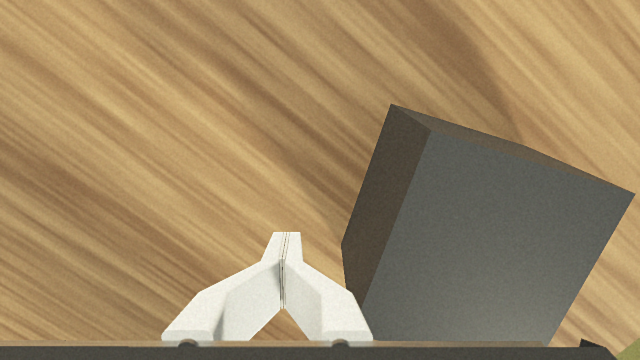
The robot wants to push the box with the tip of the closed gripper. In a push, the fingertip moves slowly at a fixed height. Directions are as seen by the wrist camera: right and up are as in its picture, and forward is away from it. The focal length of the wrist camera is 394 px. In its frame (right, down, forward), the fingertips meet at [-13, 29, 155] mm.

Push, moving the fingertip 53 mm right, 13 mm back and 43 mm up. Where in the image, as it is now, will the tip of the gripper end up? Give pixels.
[430, 142]

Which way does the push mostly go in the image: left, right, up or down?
right

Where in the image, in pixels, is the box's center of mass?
[451, 225]

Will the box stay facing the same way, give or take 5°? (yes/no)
no
